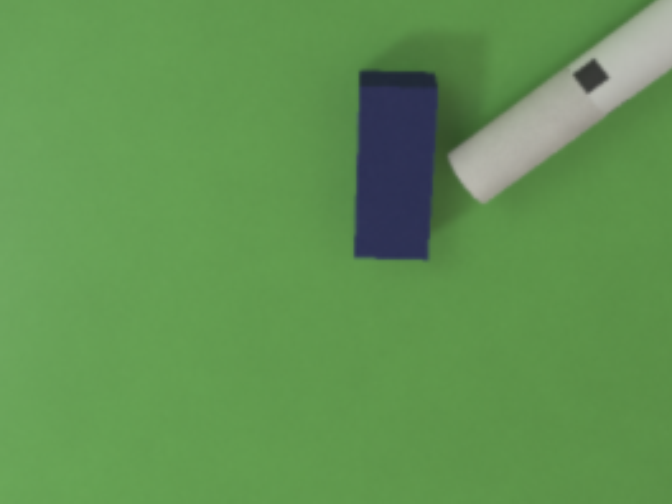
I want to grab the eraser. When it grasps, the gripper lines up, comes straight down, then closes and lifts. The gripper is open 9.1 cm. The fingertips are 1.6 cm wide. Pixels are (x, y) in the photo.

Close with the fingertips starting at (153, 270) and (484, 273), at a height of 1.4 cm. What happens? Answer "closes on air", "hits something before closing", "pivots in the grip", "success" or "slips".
closes on air
